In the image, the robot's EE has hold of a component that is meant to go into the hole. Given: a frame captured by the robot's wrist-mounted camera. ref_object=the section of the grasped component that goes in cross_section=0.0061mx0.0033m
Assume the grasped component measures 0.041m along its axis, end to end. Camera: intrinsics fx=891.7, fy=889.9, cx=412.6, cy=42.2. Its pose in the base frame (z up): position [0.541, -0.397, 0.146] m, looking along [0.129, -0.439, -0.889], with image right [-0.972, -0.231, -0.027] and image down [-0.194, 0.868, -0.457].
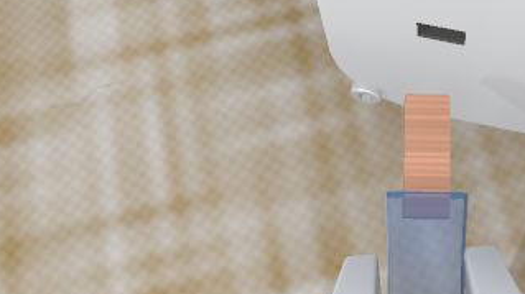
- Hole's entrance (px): (441, 34)
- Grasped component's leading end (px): (426, 96)
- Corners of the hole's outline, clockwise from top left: (418, 23), (463, 32), (463, 44), (419, 35)
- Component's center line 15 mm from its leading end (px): (426, 205)
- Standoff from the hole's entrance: 9 mm
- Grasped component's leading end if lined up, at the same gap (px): (426, 92)
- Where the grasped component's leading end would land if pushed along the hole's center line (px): (441, 39)

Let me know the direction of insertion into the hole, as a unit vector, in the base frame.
[0.00, -1.00, 0.00]

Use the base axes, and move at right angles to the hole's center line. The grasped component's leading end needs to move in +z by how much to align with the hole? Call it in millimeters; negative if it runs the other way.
2

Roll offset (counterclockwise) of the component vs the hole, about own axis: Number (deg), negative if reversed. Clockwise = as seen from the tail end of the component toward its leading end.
-6

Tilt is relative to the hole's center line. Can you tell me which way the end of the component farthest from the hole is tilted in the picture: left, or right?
Right

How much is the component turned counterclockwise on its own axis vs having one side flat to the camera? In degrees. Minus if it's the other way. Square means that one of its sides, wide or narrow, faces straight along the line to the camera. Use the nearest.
-4

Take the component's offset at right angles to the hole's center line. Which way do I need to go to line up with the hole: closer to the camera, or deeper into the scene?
Closer to the camera.

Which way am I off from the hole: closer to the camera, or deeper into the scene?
Deeper into the scene.

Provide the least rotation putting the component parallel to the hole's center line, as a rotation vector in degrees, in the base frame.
[11, 0, -12]

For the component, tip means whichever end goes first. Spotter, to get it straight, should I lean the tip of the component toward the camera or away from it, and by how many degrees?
Away from the camera, 9°
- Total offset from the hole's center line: 2 mm
